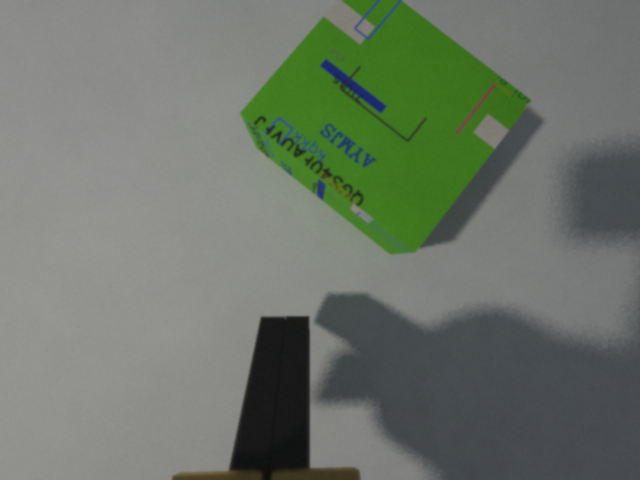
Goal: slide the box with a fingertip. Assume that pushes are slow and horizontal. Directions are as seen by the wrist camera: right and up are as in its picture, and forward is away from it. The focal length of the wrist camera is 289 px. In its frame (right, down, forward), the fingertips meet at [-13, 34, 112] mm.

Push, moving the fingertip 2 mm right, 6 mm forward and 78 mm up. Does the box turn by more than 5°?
Yes

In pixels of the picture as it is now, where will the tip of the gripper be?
[293, 132]

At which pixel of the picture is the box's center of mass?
[378, 127]

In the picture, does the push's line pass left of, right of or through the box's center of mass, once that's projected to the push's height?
Left of it
